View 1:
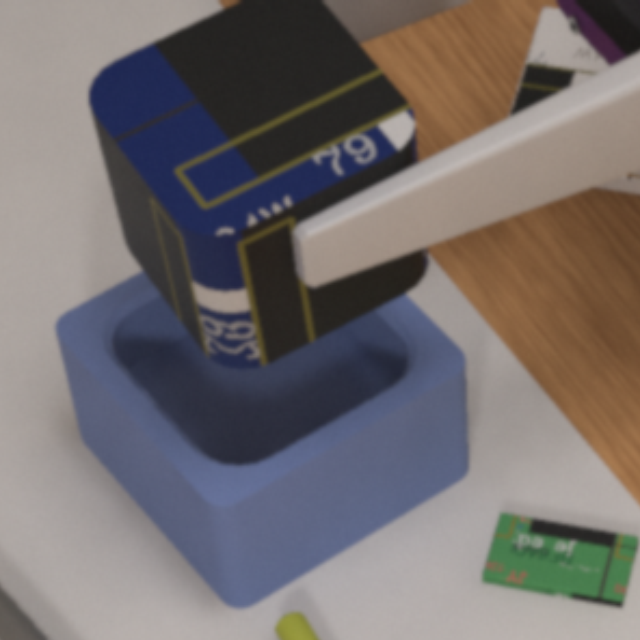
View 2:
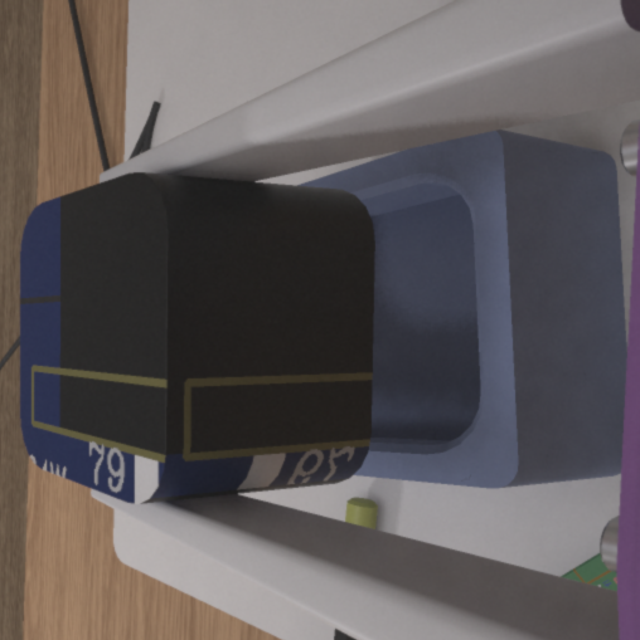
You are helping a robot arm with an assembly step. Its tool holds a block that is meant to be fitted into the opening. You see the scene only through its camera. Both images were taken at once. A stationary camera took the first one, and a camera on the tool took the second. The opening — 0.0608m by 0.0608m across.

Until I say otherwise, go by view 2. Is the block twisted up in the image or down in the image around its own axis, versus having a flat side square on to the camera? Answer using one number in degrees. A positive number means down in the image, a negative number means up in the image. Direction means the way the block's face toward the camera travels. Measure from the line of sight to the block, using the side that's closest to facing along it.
1

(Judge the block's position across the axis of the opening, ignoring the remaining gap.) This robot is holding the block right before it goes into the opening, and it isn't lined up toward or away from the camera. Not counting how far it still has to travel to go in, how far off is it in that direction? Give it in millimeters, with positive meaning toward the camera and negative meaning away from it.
+5.8 mm

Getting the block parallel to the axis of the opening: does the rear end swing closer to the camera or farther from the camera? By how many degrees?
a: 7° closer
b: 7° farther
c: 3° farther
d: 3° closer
d

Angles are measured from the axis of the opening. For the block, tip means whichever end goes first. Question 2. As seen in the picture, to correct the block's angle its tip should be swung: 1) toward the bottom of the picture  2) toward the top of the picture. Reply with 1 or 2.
1

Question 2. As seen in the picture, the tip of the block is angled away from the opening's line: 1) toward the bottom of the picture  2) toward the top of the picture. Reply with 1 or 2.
2

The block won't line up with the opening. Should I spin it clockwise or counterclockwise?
Spin it 5° counterclockwise.

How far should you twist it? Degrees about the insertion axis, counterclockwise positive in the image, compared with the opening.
+5
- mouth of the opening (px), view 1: [259, 342]
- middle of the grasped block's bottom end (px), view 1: [275, 247]
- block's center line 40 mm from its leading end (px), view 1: [254, 128]
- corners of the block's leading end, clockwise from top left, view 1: [106, 221], [320, 117], [447, 272], [227, 385]
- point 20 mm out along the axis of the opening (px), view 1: [251, 287]
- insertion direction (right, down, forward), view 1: [0.01, 0.53, 0.85]
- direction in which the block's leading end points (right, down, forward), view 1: [0.04, 0.48, 0.88]
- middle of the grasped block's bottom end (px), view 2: [263, 336]
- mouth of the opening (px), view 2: [352, 321]
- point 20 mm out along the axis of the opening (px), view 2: [293, 318]
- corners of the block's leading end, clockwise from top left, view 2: [184, 219], [377, 179], [370, 494], [182, 448]
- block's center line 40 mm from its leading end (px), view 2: [109, 337]
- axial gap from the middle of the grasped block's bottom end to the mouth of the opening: 34.9 mm
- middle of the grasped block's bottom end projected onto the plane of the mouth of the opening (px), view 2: [371, 339]
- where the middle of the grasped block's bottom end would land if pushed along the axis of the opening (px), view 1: [287, 345]

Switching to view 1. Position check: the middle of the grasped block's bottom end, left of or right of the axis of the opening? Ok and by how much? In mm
right, 7.0 mm

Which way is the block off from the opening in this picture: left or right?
right

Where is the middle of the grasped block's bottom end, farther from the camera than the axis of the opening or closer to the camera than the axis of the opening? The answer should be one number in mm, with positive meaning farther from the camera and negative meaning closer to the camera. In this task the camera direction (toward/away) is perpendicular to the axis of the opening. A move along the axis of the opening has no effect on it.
-1.8

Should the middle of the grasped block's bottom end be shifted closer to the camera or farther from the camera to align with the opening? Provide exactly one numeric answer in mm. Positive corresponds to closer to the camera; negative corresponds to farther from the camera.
-1.8
